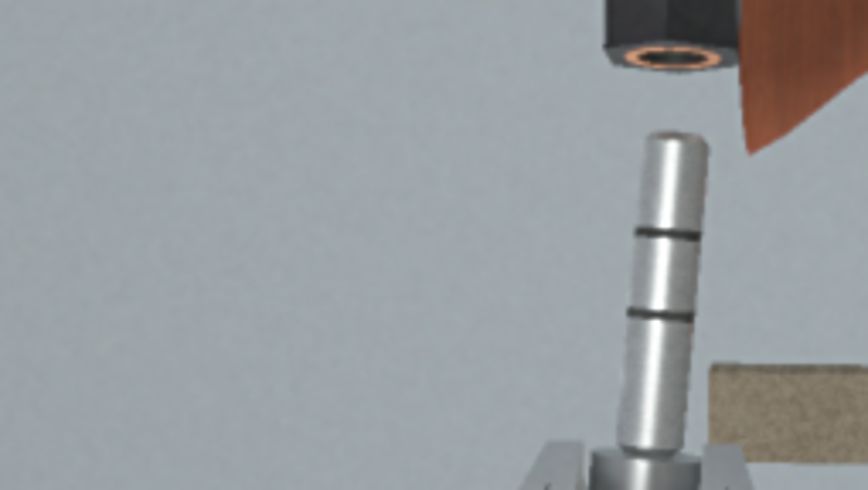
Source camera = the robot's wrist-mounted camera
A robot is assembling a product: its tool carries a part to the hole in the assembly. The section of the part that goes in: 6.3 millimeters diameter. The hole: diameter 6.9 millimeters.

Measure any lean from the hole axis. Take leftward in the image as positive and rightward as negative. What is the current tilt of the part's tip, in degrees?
-4°
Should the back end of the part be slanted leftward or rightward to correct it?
It should be slanted rightward.
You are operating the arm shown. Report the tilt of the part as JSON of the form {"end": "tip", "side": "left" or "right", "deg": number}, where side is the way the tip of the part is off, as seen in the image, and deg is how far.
{"end": "tip", "side": "right", "deg": 4}
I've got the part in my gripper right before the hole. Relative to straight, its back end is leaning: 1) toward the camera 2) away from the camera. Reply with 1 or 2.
2
